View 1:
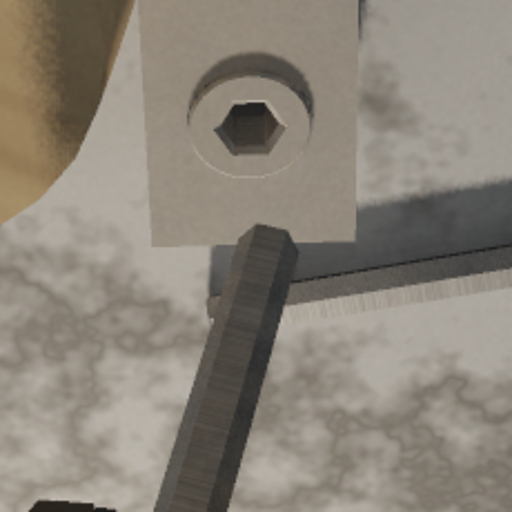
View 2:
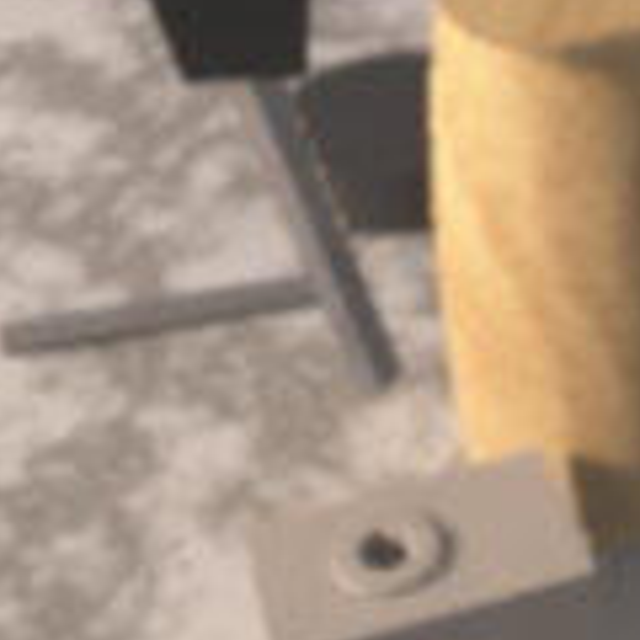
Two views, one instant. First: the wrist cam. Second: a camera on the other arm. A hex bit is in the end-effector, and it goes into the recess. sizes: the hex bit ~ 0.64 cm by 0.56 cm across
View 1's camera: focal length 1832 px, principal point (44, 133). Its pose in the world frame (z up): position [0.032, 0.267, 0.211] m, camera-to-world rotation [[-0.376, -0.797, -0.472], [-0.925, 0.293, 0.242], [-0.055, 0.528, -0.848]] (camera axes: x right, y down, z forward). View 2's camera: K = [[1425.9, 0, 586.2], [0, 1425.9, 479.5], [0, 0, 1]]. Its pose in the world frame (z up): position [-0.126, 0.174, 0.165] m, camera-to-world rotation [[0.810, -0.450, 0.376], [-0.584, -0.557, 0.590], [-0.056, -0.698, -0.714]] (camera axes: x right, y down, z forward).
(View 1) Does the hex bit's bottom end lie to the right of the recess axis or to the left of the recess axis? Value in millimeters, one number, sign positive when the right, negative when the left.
+1.1
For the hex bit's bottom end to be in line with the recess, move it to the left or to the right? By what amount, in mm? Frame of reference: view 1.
left, 1.1 mm
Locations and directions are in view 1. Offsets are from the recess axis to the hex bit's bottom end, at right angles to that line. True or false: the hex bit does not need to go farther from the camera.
False
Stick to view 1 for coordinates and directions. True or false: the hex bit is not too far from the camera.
True
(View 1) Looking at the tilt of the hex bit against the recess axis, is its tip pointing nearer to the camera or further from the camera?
nearer
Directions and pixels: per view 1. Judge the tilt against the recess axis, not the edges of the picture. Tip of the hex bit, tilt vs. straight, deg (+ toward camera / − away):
8°
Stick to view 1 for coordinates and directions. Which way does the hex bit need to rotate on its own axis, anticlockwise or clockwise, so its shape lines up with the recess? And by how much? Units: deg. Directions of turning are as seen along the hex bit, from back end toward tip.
anticlockwise, 8 degrees
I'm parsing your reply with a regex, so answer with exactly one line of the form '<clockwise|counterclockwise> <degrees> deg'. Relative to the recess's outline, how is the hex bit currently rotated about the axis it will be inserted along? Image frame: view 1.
clockwise 8 deg
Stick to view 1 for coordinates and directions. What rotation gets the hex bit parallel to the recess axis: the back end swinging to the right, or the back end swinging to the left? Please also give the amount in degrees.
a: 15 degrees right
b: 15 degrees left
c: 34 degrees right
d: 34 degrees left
a
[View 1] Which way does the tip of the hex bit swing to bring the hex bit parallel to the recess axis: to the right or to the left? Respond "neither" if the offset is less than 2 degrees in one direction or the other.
left
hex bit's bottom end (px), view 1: (269, 242)
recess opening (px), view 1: (250, 127)
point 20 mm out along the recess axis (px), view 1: (257, 223)
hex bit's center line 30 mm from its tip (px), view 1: (203, 465)
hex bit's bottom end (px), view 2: (382, 381)
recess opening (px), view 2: (386, 548)
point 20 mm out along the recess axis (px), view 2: (360, 441)
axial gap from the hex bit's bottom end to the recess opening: 29.3 mm
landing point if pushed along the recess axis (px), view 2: (417, 545)
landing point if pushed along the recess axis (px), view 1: (257, 98)
